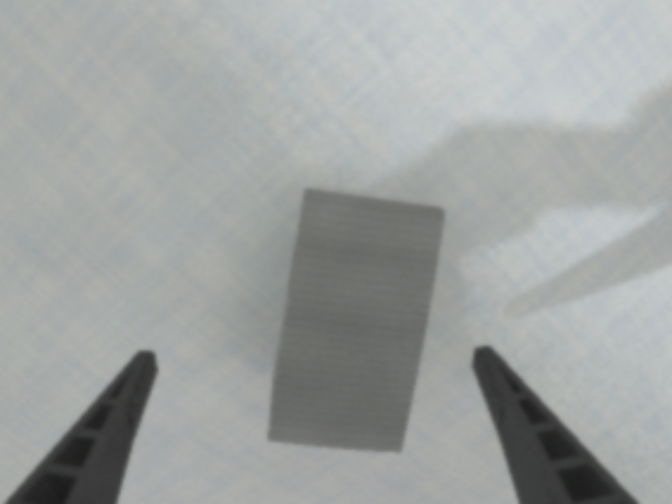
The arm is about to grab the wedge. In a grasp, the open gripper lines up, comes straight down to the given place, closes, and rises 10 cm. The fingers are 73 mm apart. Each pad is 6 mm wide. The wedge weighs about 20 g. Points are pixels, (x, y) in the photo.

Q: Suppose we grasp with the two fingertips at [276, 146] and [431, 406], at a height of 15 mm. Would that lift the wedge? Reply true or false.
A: false
